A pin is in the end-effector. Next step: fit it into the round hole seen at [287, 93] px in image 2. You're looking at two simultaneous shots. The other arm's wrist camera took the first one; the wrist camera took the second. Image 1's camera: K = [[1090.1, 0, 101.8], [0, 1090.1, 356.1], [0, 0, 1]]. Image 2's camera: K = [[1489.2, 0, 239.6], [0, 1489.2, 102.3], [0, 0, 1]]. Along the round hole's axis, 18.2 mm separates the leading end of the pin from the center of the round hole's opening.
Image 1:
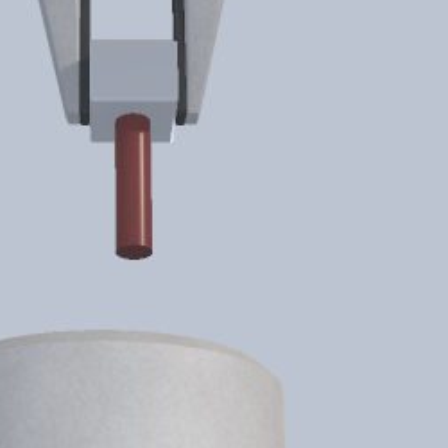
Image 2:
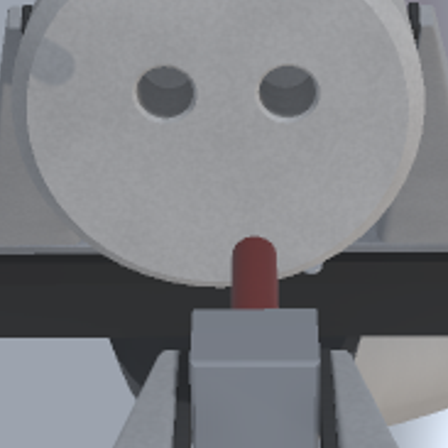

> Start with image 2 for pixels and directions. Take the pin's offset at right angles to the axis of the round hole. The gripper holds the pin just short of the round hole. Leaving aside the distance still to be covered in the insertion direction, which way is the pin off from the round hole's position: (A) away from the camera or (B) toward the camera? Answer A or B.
A
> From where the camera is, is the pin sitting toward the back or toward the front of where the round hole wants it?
back
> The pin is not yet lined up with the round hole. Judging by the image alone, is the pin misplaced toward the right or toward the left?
Toward the left
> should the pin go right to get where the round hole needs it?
yes
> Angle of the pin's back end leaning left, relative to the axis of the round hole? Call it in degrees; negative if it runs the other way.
0.0
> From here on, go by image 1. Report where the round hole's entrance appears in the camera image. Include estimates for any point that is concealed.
(160, 390)
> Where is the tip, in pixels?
(134, 252)
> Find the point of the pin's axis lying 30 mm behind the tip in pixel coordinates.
(132, 85)
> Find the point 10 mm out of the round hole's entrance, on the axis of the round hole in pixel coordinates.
(159, 333)
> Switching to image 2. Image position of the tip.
(254, 255)
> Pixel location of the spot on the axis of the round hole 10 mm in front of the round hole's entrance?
(289, 125)
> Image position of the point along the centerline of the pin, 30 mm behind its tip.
(255, 393)
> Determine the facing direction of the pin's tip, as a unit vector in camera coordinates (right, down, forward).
[0.01, -0.42, 0.91]
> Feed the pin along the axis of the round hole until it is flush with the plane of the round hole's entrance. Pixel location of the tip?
(254, 189)
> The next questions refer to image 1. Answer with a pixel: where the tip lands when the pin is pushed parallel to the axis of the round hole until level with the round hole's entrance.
(135, 363)
